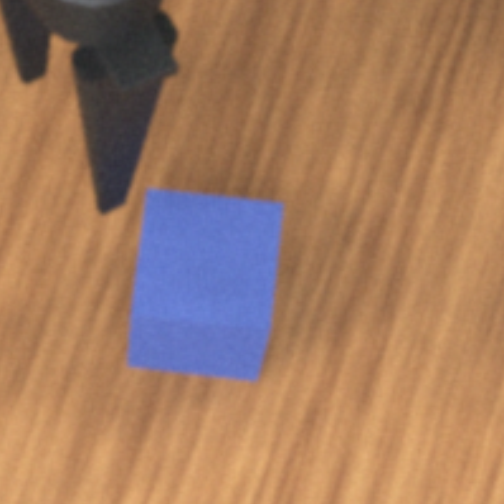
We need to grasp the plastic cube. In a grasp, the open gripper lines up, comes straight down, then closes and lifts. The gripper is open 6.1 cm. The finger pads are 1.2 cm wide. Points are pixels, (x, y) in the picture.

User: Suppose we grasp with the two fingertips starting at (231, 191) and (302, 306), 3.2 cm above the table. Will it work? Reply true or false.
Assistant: false
